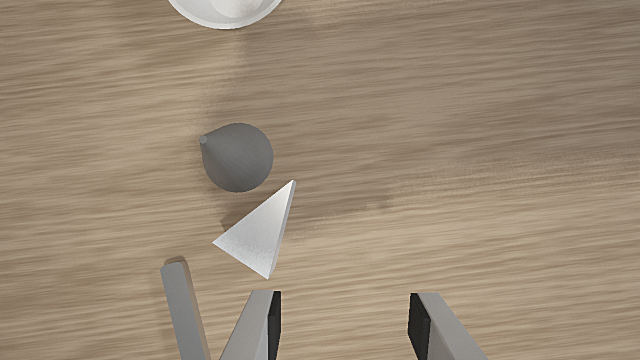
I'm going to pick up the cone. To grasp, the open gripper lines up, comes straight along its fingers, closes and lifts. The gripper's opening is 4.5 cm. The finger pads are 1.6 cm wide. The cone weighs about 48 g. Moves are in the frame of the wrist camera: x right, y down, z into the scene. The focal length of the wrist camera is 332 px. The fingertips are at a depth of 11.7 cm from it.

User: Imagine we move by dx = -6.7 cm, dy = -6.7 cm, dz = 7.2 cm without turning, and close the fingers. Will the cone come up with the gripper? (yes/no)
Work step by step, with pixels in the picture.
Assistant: Open fingertips: (178, 142) and (257, 143)
Their height above the table: 5.1 cm
Way in: clear.
The fingers overlap it by 2.3 cm from their tips.
Width at the pads: 1.7 cm
Once gripped, the pads press on it about 20° from head-on.
Weight: about 48 g
Center of mass: (231, 153)
The pads can hold that.
Answer: yes

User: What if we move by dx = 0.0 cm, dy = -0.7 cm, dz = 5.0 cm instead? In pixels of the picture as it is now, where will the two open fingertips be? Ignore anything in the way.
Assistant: (292, 257) and (382, 258)

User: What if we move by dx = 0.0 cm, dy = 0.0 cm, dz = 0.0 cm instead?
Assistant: (281, 310) and (408, 312)

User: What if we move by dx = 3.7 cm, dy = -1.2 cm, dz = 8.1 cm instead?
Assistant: (358, 236) and (434, 237)

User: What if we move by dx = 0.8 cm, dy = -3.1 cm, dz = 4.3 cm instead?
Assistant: (307, 211) and (400, 212)

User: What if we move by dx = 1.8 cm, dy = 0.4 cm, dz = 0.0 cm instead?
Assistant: (332, 321) and (459, 322)

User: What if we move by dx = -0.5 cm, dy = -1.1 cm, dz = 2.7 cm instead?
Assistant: (276, 261) and (380, 262)
